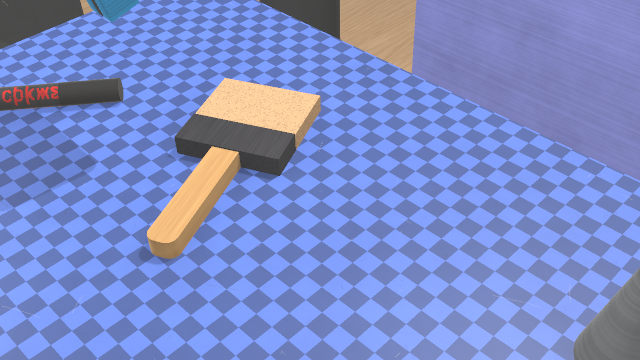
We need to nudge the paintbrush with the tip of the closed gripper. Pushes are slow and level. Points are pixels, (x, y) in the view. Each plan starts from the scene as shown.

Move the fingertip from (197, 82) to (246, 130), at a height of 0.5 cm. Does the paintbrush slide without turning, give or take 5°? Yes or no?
No

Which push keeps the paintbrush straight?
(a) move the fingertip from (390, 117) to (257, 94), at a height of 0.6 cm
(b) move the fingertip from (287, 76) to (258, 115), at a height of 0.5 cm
(b)

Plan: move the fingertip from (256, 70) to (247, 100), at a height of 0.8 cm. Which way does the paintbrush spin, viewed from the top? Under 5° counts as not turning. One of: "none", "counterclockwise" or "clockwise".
none

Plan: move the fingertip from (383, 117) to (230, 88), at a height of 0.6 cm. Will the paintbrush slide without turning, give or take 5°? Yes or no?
No

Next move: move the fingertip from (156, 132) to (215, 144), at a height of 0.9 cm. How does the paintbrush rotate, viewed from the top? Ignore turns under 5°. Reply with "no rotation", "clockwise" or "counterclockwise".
counterclockwise

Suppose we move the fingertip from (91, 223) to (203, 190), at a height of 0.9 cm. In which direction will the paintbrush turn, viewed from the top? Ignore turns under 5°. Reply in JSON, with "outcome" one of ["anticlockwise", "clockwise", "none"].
{"outcome": "anticlockwise"}

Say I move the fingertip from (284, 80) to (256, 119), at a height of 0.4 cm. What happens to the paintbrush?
It slides along with almost no turn.

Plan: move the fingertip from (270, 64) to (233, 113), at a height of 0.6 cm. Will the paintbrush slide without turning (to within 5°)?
No.
